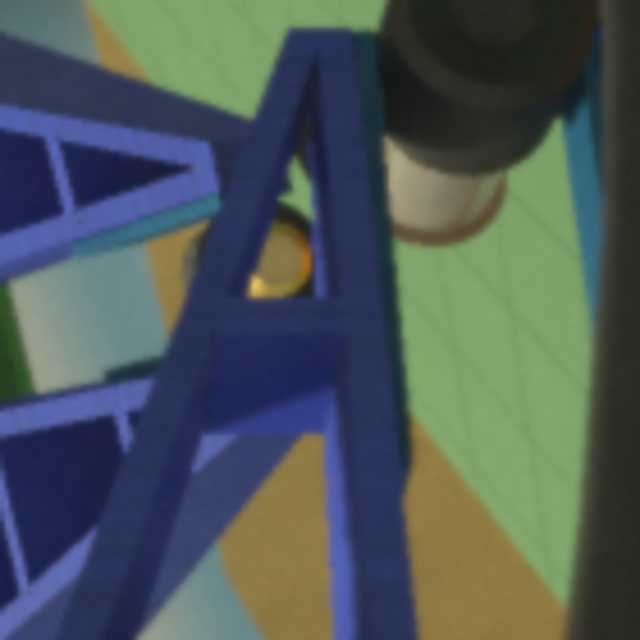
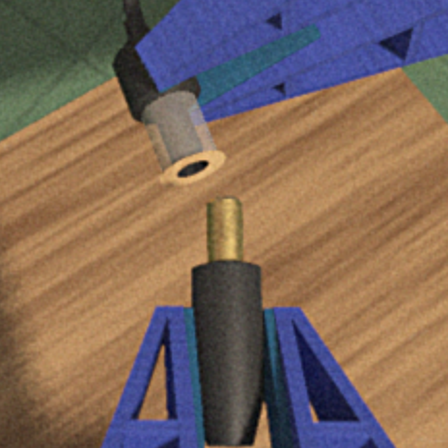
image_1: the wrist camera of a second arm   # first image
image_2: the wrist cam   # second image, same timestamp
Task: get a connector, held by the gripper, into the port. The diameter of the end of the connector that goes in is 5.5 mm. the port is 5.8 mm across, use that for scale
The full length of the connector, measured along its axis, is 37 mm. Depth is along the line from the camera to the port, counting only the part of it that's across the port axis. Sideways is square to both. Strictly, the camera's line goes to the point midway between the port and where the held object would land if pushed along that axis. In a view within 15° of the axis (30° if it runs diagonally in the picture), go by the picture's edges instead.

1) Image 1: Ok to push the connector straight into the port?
No. Swing the connector's rear end 6° right and 19° towards the camera, pivoting on its tip. Move the connector 8 mm right and 6 mm away from the camera. Then guide it straight in.
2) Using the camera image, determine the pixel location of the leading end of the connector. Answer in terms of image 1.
(275, 259)
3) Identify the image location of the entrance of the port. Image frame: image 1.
(426, 170)
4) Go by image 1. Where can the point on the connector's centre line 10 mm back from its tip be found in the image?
(263, 264)
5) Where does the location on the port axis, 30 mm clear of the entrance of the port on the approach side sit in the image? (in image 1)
(364, 321)
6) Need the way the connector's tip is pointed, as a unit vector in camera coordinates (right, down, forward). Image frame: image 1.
[0.01, -0.15, -0.99]
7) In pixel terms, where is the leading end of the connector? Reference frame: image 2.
(224, 199)
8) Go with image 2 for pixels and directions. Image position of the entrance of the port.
(192, 168)
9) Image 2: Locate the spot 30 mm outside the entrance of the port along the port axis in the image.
(259, 334)
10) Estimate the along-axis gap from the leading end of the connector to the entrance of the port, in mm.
10 mm
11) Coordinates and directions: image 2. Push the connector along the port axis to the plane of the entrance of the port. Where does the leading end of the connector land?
(200, 141)
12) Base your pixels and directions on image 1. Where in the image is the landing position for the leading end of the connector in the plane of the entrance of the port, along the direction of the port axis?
(291, 203)
